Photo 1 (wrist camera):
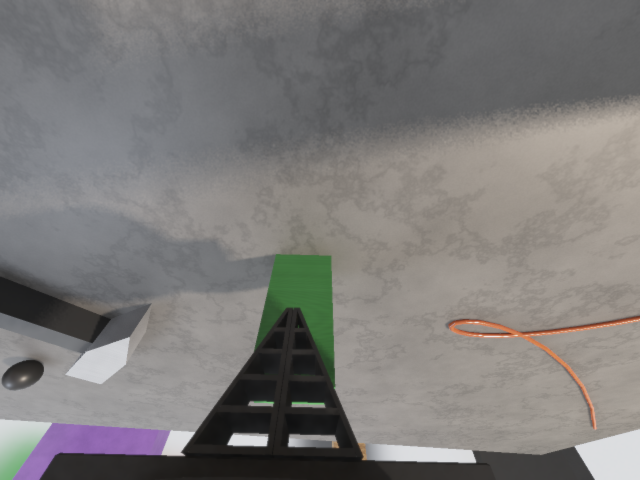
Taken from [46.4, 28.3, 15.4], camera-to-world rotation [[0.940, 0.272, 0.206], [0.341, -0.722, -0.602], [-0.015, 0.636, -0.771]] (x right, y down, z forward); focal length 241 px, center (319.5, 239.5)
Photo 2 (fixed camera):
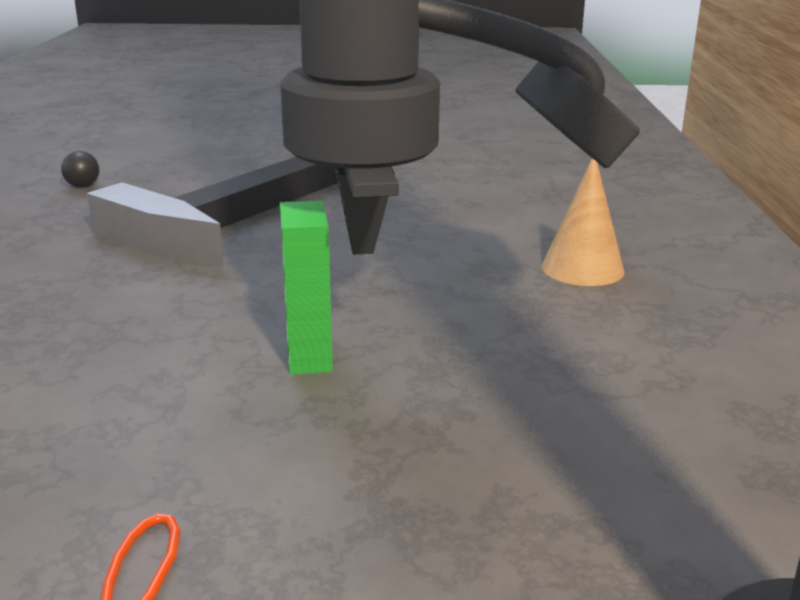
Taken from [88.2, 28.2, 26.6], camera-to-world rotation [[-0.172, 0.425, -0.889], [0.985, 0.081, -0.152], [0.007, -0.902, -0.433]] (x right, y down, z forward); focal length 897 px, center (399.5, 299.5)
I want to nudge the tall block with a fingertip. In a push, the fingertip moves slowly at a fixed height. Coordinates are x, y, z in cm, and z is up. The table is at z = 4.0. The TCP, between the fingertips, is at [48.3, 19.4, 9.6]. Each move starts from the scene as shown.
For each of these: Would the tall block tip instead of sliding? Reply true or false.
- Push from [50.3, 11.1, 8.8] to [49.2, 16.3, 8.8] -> true
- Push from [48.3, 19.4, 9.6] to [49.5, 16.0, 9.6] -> true
